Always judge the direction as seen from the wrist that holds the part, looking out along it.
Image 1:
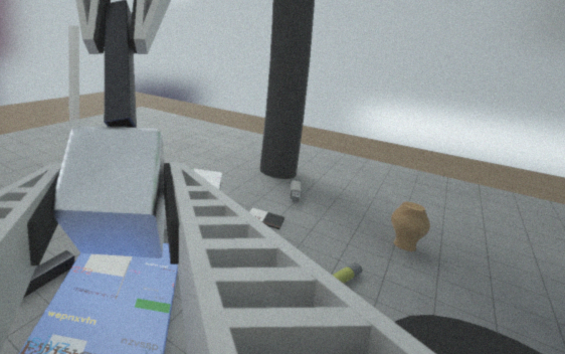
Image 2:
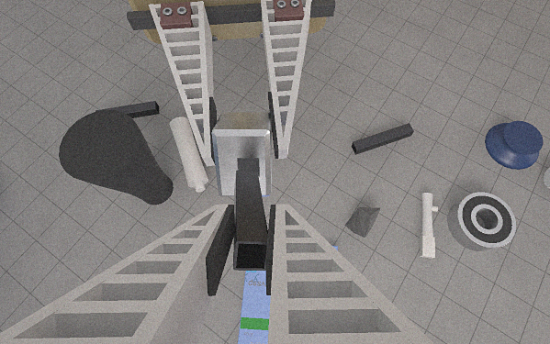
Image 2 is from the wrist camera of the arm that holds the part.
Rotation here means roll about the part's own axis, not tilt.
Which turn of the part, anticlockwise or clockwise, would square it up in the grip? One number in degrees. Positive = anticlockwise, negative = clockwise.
8

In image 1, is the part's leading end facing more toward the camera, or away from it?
Toward
